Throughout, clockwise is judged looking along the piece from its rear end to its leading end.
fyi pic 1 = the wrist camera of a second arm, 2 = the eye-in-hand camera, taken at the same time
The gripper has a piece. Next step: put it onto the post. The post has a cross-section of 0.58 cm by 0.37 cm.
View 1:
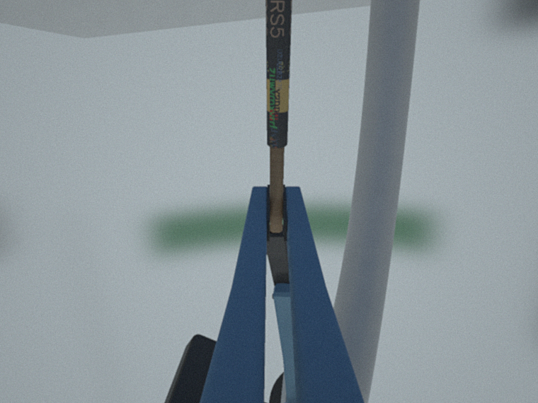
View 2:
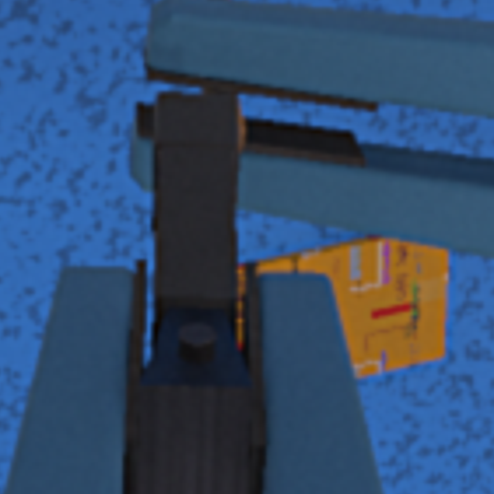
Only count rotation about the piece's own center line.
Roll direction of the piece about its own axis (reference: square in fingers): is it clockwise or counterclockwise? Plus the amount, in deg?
0.0°
